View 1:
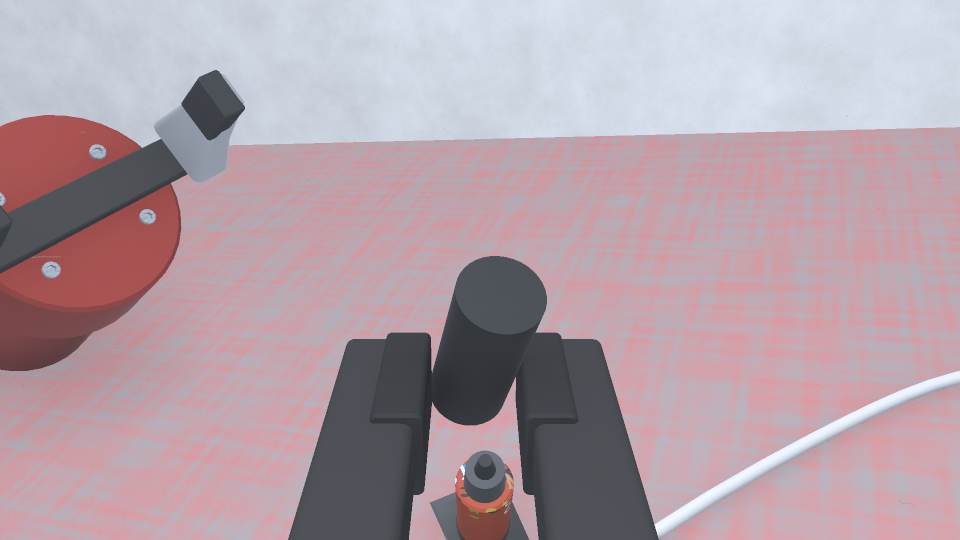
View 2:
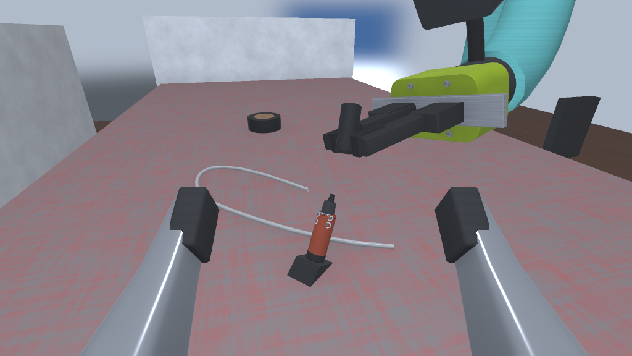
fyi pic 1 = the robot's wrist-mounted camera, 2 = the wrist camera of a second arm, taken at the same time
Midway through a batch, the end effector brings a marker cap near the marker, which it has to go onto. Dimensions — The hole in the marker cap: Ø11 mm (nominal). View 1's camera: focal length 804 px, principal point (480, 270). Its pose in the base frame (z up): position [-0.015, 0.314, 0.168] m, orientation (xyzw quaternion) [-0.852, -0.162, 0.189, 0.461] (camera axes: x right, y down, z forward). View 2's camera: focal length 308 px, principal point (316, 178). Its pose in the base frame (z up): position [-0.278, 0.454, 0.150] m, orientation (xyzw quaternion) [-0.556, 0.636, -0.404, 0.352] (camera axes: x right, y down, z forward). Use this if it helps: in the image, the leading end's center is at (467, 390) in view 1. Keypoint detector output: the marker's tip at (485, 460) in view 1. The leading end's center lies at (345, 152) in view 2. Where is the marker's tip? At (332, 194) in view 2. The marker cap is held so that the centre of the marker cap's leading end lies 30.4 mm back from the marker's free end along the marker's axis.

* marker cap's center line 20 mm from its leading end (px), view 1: (486, 335)
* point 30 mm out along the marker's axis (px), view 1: (487, 400)
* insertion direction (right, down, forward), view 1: [-0.01, 0.56, 0.83]
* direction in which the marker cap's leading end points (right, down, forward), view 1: [-0.17, 0.57, 0.80]
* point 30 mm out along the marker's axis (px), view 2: (343, 152)
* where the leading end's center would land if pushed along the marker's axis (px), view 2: (333, 195)
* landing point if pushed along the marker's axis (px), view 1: (468, 452)
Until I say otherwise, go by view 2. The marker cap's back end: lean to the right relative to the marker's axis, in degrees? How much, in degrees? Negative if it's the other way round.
-7
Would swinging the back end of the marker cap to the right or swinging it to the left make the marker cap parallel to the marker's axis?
right
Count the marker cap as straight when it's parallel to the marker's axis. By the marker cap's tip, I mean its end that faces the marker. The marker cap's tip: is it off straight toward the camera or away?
Toward, by 6°.
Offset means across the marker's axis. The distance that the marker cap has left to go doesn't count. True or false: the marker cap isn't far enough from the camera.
True
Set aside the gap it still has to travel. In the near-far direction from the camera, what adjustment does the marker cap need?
Move it farther from the camera.
